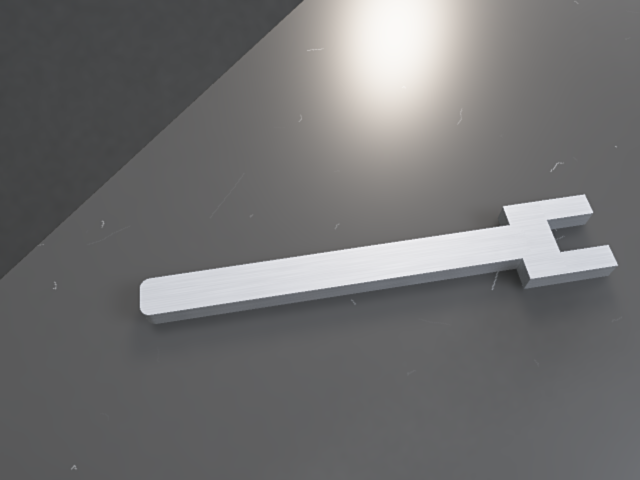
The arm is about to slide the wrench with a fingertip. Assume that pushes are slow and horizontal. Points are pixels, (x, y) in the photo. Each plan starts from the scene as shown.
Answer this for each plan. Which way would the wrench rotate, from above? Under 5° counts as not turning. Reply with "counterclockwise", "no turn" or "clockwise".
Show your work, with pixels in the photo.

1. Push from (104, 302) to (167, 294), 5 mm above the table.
Center of mass: (397, 264)
The line of the push goes through the center of mass.
That leaves almost no lever to turn it.
Answer: no turn

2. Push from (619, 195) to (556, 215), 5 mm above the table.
Center of mass: (397, 264)
The line of the push goes through the center of mass.
That leaves almost no lever to turn it.
Answer: no turn

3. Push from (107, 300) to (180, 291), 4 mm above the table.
Center of mass: (397, 264)
The line of the push goes through the center of mass.
That leaves almost no lever to turn it.
Answer: no turn
